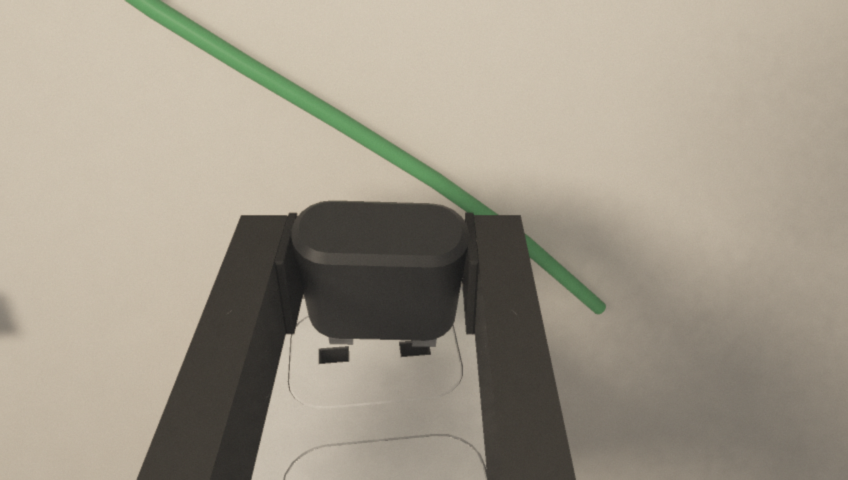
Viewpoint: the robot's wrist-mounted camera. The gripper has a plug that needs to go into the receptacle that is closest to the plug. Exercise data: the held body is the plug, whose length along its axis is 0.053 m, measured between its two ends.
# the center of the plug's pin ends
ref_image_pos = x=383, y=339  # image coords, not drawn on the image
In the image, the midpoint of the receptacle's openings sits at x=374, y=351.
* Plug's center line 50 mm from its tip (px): x=380, y=236
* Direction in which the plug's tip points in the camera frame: [-0.04, 0.55, 0.83]
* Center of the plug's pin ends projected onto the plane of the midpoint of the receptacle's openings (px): x=383, y=351
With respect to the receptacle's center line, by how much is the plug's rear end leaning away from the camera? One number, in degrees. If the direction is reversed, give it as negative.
-21
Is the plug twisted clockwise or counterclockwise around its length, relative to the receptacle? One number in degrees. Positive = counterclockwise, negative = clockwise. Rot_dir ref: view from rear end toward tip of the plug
-7
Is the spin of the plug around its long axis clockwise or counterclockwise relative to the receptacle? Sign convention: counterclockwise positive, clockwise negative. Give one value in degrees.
-7
